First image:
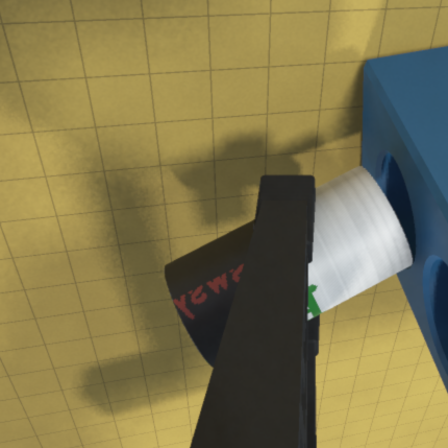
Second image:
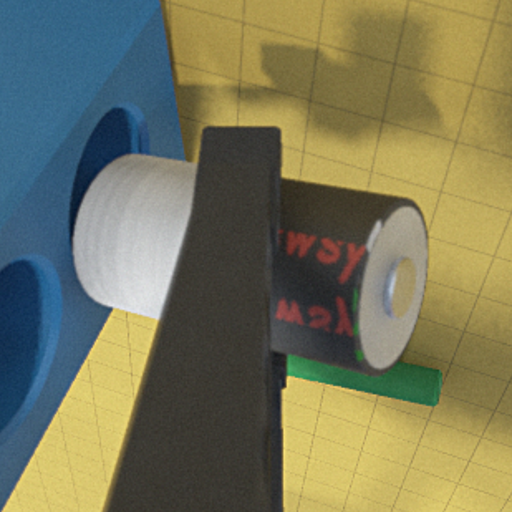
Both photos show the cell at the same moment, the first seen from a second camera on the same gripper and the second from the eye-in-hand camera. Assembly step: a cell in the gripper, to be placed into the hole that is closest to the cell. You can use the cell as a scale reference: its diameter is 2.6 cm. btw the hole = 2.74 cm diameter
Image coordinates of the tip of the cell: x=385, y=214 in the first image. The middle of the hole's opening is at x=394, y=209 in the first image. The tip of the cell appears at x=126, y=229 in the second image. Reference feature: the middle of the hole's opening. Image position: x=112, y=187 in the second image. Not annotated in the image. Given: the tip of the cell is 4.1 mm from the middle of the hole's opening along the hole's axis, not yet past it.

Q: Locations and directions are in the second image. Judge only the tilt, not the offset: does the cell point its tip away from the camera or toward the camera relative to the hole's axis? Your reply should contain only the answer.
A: away

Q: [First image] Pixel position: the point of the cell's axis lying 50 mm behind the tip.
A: x=190, y=316

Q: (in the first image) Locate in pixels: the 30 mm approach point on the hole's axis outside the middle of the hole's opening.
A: x=273, y=234

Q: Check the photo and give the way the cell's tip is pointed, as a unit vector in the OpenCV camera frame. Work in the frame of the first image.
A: [0.89, -0.45, 0.10]

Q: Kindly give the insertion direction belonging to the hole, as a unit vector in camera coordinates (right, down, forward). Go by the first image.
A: [0.97, -0.19, 0.16]

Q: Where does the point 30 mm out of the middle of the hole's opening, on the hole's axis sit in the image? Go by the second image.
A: x=279, y=223

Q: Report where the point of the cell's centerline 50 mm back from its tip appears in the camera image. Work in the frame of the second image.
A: x=395, y=287

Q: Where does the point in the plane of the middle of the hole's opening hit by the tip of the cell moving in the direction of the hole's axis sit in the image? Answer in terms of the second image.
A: x=104, y=224

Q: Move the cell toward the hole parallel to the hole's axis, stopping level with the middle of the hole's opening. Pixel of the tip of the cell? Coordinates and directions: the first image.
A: x=402, y=211
